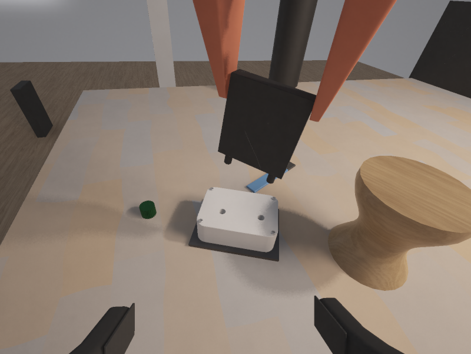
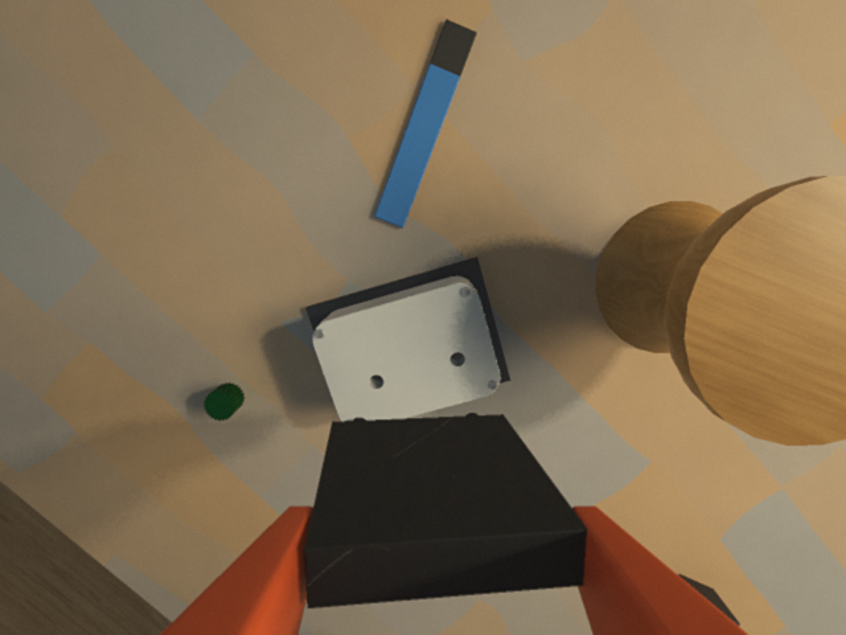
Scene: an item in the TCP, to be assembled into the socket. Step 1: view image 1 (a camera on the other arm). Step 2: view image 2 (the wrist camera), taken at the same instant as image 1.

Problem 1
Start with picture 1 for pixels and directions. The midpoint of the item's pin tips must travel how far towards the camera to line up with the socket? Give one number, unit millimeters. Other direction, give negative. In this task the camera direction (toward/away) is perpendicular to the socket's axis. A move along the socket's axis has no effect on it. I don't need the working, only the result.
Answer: -0.8
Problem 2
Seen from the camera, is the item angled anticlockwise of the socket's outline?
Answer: No
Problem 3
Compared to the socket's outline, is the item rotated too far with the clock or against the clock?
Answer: with
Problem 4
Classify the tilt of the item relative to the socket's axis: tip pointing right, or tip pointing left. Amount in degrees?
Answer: left, 7.3°
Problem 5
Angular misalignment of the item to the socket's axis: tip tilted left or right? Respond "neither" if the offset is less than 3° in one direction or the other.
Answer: left
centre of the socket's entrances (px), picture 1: [241, 214]
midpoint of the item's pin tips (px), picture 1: [248, 171]
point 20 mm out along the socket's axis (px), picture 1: [243, 202]
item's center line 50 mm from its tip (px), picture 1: [262, 123]
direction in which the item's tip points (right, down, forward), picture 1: [-0.19, 0.74, 0.64]
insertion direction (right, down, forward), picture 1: [-0.06, 0.77, 0.64]
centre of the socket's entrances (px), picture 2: [416, 370]
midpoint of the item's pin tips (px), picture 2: [416, 422]
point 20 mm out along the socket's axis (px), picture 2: [415, 384]
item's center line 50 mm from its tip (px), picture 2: [432, 492]
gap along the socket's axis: 61.6 mm
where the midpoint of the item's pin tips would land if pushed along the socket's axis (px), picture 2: [419, 371]
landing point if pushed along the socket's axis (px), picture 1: [242, 215]
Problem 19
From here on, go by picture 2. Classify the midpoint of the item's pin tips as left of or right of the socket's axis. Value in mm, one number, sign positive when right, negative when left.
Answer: +1.5
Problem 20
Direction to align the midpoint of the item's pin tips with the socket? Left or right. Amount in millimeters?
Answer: left, 1.5 mm
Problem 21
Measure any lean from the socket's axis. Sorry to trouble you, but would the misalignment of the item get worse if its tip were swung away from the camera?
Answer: Yes
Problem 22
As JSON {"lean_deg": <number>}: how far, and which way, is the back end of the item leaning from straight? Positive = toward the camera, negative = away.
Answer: {"lean_deg": 2.7}
